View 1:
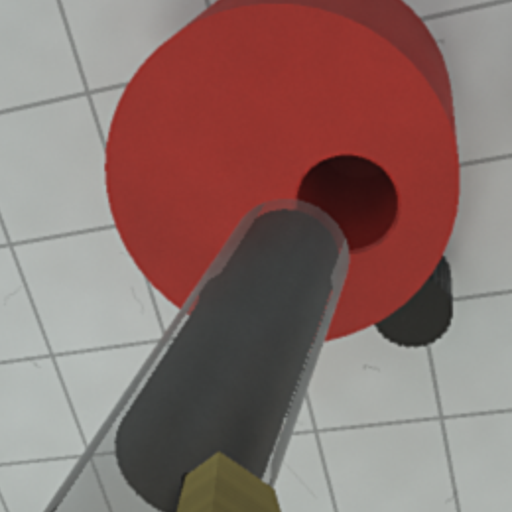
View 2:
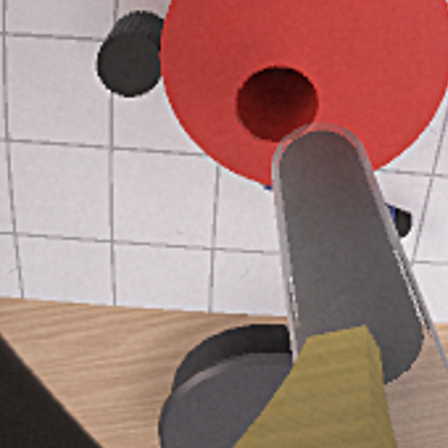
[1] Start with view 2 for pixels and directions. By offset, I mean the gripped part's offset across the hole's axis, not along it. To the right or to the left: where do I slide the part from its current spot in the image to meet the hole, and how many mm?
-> To the left, 9.6 mm

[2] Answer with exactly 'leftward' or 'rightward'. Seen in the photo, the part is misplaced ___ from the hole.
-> rightward

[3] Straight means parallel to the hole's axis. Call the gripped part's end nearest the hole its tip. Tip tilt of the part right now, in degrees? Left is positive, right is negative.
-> +2°

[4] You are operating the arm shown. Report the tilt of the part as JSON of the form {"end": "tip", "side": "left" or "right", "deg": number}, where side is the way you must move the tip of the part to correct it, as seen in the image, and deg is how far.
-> {"end": "tip", "side": "right", "deg": 2}

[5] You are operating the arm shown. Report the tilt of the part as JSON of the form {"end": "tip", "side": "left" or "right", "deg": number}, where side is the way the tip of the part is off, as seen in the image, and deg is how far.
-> {"end": "tip", "side": "left", "deg": 2}

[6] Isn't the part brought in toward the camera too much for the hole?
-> Yes

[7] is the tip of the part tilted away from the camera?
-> yes

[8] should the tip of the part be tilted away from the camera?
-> no
